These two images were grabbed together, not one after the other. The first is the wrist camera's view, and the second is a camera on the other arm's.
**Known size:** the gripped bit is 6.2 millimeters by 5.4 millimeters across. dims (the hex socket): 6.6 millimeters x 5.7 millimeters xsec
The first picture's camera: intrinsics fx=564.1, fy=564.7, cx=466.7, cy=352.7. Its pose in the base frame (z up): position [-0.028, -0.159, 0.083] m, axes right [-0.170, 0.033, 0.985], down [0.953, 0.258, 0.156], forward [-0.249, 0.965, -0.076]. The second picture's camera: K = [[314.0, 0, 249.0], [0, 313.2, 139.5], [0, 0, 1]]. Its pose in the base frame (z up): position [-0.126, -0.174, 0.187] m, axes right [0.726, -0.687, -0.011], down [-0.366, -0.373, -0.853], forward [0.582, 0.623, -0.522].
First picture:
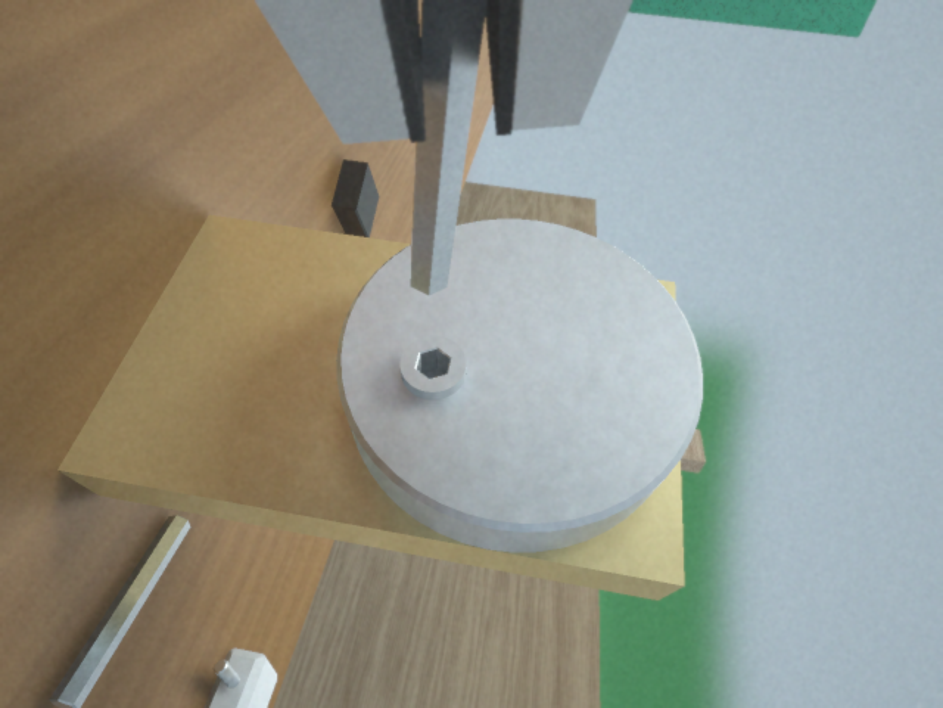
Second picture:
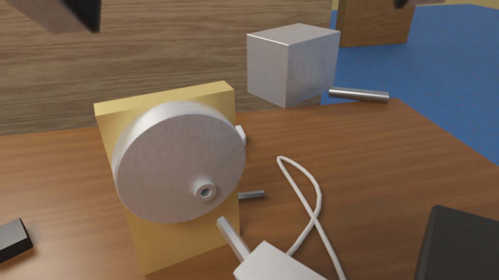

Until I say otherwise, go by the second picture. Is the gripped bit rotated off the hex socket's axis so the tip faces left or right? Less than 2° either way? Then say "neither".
left
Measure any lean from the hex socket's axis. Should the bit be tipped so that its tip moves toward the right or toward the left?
Its tip should move toward the right.
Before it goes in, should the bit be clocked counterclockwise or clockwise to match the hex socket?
clockwise
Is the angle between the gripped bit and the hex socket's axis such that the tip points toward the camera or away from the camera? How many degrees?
away, 5.0°
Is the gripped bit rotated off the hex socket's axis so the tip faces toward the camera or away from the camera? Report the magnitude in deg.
away, 5.0°
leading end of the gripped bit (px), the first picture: [428, 279]
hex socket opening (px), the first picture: [433, 363]
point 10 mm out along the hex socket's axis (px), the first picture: [431, 332]
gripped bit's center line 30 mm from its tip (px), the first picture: [444, 105]
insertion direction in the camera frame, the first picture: [-0.02, 0.54, 0.84]
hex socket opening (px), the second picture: [206, 192]
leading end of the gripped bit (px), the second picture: [221, 220]
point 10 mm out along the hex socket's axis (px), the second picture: [212, 203]
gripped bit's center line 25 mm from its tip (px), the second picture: [243, 253]
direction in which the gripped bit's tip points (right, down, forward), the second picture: [-0.47, -0.37, 0.81]
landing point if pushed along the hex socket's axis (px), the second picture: [206, 192]
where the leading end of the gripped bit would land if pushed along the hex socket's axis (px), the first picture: [433, 363]
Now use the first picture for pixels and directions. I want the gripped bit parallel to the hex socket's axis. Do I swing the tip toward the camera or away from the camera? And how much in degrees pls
toward, 3.6°
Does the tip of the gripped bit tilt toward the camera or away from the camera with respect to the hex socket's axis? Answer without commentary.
away
